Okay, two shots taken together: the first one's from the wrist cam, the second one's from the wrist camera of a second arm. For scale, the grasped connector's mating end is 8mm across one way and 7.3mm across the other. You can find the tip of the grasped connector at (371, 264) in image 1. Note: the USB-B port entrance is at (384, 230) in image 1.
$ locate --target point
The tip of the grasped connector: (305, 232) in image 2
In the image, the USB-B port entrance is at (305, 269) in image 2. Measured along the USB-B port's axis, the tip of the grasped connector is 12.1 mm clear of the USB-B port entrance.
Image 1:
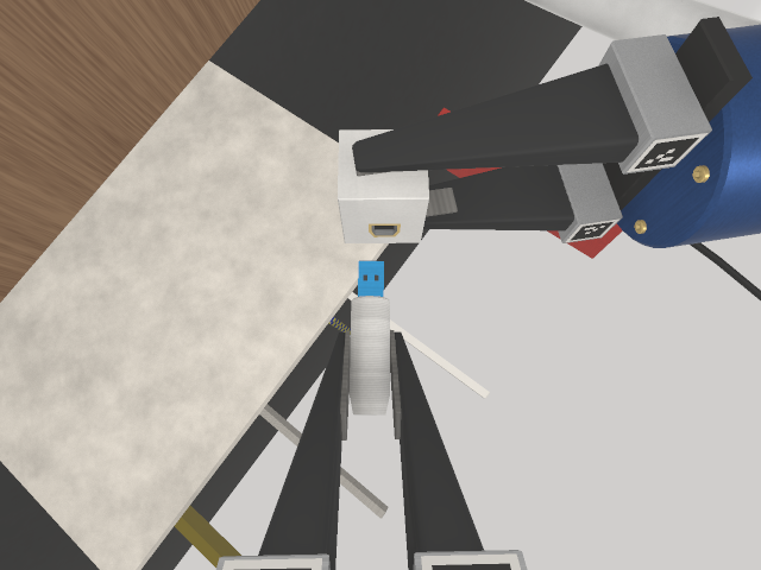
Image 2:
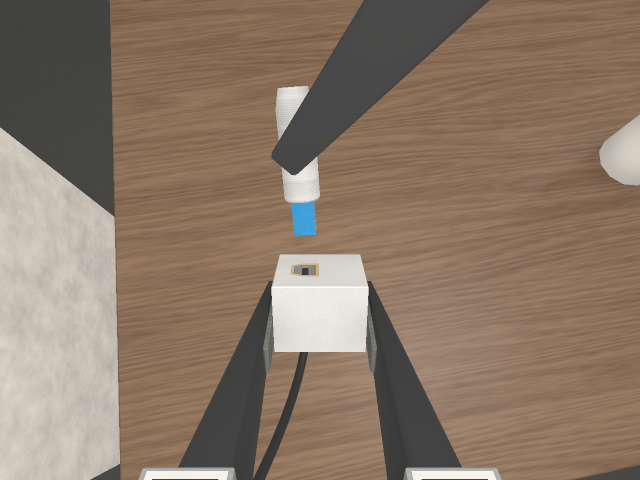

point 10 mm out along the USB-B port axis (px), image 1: (384, 258)
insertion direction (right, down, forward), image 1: [-0.01, -0.94, 0.34]
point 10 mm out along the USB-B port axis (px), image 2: (304, 242)
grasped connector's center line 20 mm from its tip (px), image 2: (300, 175)
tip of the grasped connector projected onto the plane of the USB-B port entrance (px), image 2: (306, 264)
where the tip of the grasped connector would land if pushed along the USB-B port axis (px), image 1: (371, 230)
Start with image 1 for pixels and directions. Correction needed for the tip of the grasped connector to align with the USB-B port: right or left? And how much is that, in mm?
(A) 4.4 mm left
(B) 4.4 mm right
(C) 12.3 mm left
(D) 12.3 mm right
B
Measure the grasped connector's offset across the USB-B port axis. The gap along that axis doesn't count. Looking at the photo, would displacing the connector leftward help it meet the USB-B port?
No
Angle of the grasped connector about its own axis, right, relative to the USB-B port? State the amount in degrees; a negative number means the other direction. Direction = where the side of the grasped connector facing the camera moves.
1
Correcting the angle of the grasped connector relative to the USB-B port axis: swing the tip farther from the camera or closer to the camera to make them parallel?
farther
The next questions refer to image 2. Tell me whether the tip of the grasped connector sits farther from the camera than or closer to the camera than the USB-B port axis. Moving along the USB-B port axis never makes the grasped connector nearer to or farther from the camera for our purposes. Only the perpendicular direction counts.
farther
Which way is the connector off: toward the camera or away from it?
Away from the camera, 4.4 mm.
